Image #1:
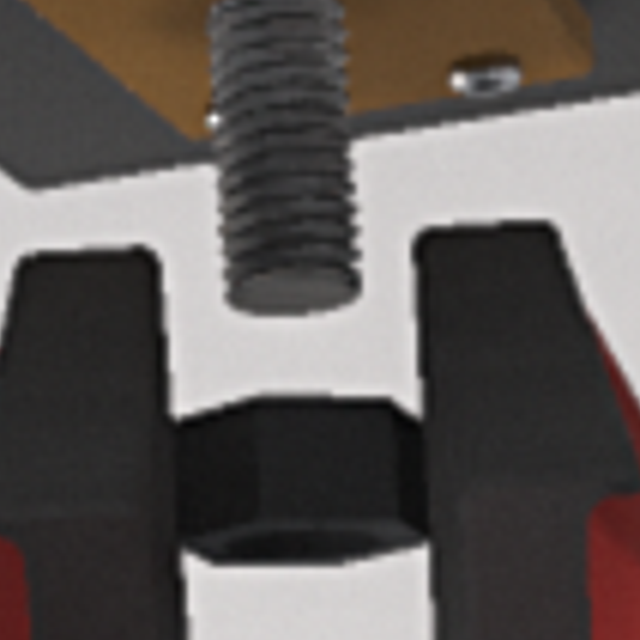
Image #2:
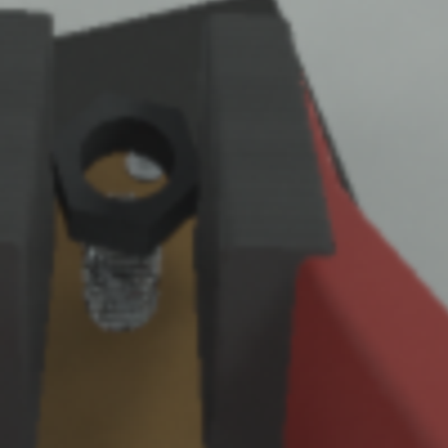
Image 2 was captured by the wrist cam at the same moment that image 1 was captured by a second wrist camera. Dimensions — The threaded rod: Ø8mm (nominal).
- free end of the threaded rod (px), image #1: (293, 299)
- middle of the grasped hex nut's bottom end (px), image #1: (297, 420)
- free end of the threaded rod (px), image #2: (122, 227)
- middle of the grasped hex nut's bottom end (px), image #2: (124, 194)
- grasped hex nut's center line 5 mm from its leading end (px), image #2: (126, 167)
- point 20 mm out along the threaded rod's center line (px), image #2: (123, 122)
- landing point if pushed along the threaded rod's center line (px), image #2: (124, 226)
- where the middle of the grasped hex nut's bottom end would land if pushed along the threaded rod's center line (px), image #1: (290, 300)
